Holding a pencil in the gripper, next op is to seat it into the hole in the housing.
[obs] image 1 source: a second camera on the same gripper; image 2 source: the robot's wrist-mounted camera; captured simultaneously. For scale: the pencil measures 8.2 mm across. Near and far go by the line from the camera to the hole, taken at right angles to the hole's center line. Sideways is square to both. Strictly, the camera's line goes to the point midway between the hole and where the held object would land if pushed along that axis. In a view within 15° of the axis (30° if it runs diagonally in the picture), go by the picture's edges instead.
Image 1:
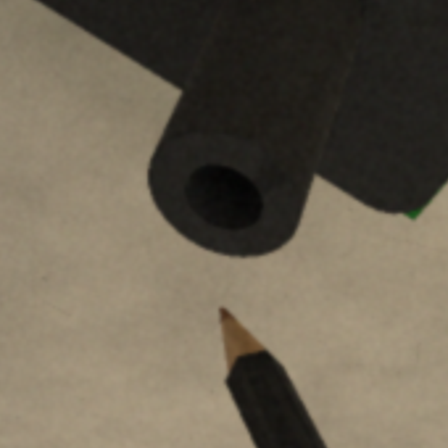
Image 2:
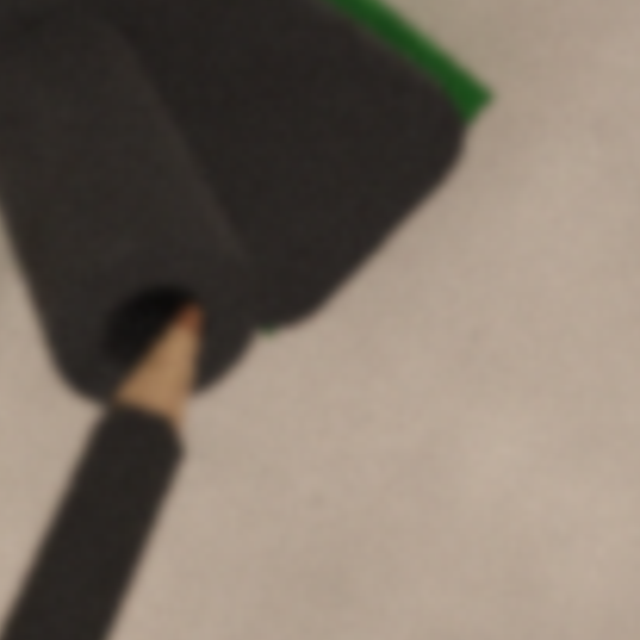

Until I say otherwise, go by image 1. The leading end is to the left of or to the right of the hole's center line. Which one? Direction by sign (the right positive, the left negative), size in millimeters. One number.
+5.0

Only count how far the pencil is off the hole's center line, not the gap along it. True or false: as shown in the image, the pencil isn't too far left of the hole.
True

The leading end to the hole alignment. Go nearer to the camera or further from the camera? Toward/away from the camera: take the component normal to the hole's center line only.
nearer

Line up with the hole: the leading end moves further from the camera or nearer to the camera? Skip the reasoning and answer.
nearer

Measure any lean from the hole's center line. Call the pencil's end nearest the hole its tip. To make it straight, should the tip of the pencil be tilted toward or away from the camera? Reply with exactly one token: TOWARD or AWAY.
TOWARD

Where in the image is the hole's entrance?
x=224, y=198

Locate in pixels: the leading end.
x=221, y=308

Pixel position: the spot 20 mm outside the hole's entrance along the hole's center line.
x=184, y=298

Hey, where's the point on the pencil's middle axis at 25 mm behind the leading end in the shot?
x=276, y=417

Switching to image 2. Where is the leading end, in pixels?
x=193, y=311

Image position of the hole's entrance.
x=157, y=331

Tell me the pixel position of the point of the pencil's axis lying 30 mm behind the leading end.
x=86, y=562

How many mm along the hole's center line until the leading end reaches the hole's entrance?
10.6 mm

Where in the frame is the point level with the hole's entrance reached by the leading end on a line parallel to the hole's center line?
x=161, y=242

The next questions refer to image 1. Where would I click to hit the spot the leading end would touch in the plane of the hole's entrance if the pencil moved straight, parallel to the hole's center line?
x=240, y=258
